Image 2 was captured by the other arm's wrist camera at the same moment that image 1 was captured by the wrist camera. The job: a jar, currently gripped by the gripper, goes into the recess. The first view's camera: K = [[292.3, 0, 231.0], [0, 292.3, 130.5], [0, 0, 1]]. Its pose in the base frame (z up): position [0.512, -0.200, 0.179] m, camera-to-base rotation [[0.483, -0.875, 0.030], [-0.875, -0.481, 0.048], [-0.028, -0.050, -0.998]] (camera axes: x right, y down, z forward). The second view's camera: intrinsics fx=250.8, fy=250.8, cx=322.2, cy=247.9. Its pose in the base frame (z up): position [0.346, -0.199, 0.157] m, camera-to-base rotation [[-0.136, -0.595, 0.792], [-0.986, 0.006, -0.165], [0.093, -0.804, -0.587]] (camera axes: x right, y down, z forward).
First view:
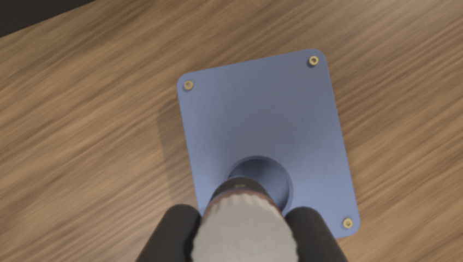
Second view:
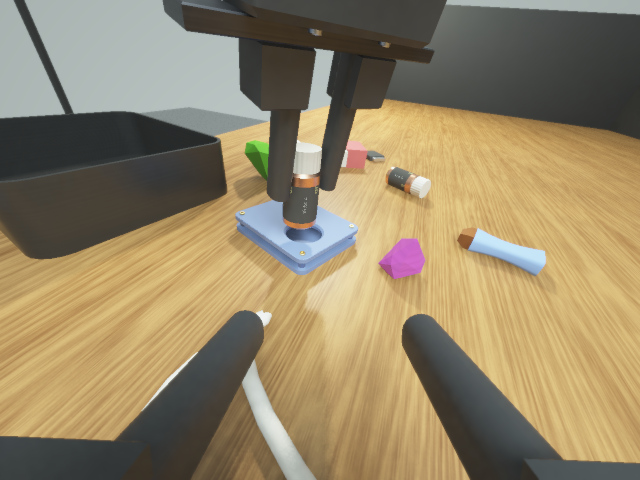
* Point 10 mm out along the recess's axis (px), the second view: (304, 219)
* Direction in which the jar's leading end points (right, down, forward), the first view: [0.01, 0.05, 1.00]
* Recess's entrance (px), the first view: (257, 191)

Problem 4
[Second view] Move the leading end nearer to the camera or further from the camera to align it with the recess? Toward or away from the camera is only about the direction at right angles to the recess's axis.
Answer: Further

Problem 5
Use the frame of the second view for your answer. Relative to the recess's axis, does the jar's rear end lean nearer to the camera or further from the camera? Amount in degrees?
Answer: 1 degree further

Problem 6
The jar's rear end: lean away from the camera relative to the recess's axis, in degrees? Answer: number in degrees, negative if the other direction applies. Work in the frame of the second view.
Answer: 1
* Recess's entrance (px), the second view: (304, 231)
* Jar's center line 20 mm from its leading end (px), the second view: (300, 194)
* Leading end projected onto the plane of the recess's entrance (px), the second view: (298, 236)
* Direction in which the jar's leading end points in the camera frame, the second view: [-0.10, 0.81, 0.58]
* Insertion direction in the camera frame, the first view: [0.03, 0.05, 1.00]
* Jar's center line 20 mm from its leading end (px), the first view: (241, 220)
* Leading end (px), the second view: (299, 222)
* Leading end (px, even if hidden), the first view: (240, 206)

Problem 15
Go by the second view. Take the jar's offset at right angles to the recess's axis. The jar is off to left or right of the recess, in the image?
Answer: Left

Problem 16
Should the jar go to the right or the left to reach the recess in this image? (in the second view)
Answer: The right
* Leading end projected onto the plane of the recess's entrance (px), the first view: (240, 200)
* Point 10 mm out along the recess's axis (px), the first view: (258, 196)

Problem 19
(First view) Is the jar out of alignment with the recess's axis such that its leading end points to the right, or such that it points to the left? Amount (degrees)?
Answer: 1 degree left
